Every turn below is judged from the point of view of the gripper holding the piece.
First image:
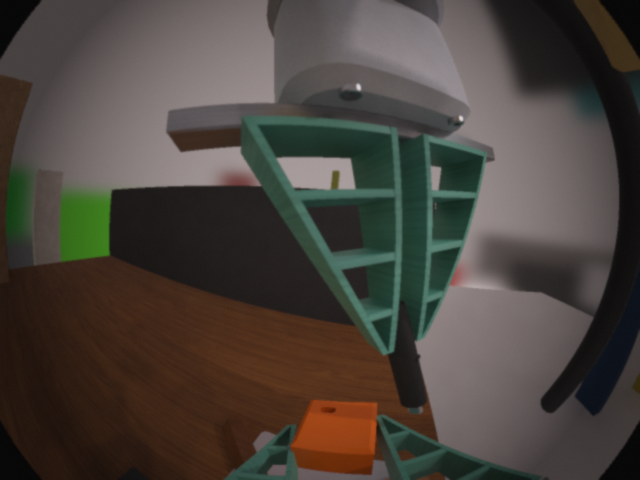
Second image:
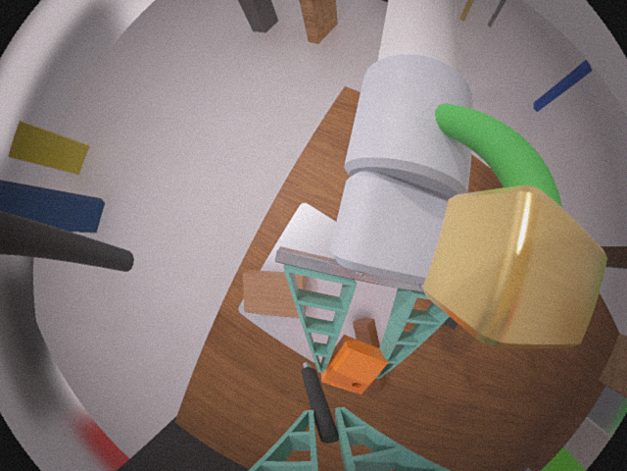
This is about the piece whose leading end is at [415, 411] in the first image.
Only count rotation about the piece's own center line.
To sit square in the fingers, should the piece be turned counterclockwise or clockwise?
clockwise

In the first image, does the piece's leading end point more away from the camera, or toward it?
away
